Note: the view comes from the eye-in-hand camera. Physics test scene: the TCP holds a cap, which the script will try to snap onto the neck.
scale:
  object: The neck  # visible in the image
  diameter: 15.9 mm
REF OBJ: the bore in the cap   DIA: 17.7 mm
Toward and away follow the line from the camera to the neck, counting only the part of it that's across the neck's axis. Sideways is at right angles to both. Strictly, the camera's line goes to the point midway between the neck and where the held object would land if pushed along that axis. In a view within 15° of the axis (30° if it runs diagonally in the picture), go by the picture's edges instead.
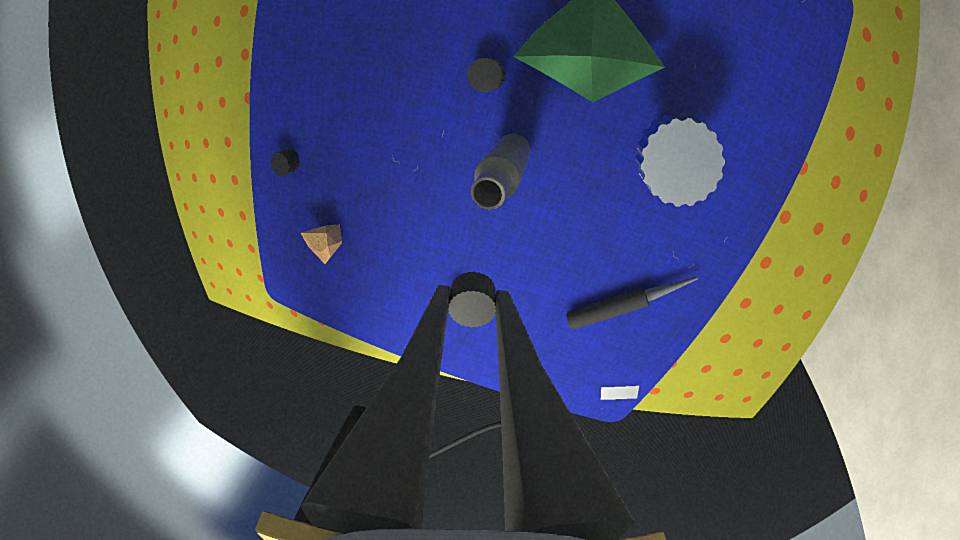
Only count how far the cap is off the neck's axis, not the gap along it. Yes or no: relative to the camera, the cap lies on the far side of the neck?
Yes
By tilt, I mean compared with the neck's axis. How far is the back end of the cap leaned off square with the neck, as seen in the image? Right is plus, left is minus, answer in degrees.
12°
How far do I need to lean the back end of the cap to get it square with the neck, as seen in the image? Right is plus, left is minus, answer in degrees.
-12°
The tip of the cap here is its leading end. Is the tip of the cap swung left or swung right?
It's swung left.
